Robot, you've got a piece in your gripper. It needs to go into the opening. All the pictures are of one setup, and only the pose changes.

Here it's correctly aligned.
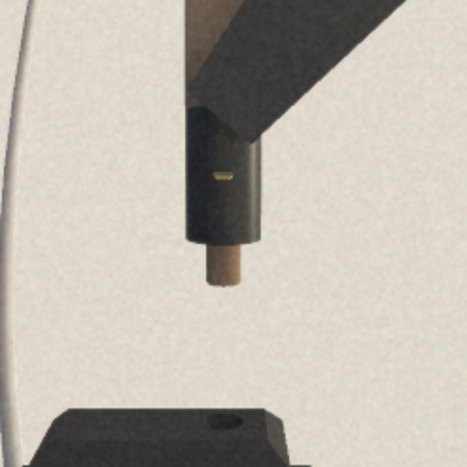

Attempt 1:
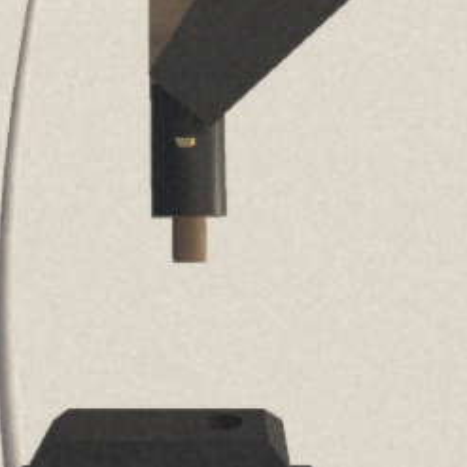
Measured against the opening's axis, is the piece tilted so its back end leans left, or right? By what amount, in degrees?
Left, 1°

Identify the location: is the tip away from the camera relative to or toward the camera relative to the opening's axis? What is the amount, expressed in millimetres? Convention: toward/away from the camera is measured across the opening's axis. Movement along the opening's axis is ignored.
Toward, 1.1 mm

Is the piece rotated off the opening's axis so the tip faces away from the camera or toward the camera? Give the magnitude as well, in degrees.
Toward, 11°

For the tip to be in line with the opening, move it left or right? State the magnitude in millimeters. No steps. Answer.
Right, 3.6 mm
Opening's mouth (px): (223, 421)
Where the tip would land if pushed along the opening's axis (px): (190, 426)
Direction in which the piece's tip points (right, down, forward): [0.03, 0.99, -0.15]

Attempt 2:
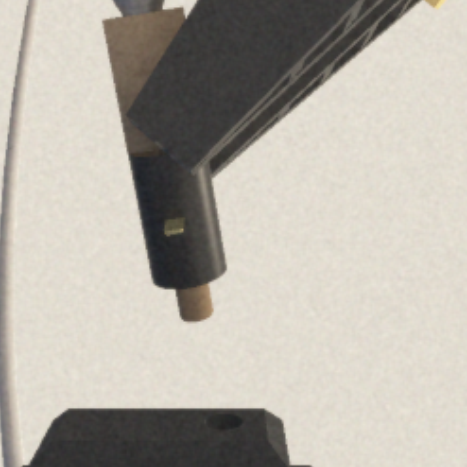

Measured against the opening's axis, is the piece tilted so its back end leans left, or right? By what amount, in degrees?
Left, 9°

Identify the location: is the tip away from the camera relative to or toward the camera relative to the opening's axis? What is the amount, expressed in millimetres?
Away, 0.5 mm

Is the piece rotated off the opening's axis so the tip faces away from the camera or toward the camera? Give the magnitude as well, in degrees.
Away, 9°

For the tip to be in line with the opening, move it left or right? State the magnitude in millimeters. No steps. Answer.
Right, 2.9 mm
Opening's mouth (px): (223, 421)
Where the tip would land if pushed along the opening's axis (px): (197, 419)
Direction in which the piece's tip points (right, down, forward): [0.16, 0.97, 0.20]

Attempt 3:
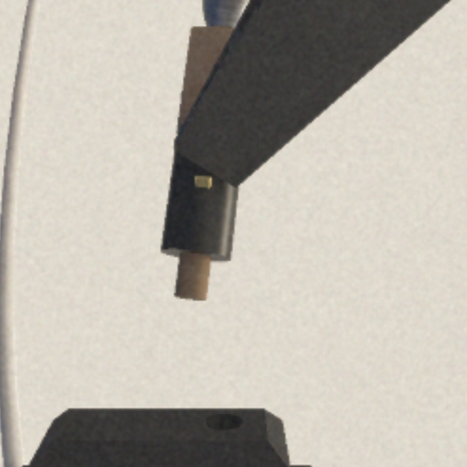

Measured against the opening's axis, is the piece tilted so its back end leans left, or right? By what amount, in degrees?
Right, 7°

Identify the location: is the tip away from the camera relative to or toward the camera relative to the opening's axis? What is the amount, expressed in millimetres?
Away, 3.3 mm

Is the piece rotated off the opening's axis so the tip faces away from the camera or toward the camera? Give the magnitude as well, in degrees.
Toward, 19°

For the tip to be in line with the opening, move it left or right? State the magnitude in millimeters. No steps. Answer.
Right, 3.7 mm
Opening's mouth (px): (223, 421)
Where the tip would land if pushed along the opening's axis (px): (190, 409)
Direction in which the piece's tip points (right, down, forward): [-0.11, 0.95, -0.29]

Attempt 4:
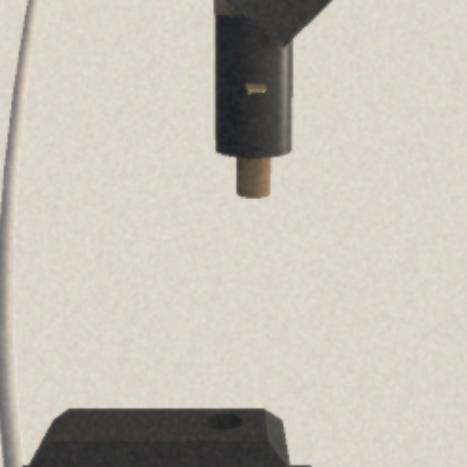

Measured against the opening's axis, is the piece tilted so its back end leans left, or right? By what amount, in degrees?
0°

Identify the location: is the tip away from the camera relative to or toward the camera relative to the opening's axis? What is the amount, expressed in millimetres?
Toward, 0.1 mm

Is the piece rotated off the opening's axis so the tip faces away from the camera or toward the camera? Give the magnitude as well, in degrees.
Away, 8°

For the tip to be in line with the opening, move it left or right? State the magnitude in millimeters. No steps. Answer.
Left, 3.3 mm
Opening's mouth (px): (223, 421)
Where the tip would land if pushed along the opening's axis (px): (253, 422)
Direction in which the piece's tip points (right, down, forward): [0.00, 0.98, 0.19]

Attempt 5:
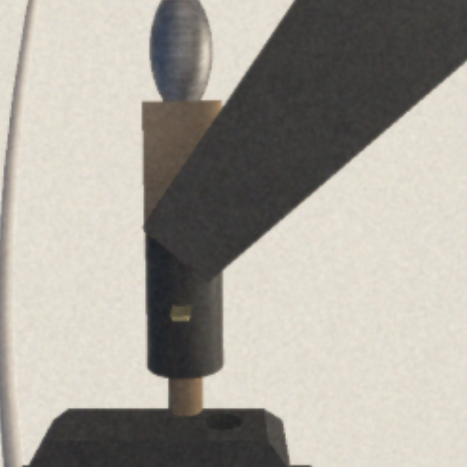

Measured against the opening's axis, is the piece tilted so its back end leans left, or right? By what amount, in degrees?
Left, 1°

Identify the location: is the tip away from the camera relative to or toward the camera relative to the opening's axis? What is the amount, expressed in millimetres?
Toward, 1.5 mm

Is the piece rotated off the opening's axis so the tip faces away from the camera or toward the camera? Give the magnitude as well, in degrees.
Away, 1°

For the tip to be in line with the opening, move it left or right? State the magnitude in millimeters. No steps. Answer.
Right, 4.1 mm
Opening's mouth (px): (223, 421)
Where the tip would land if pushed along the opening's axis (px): (186, 427)
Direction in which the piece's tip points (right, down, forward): [0.01, 1.00, 0.06]
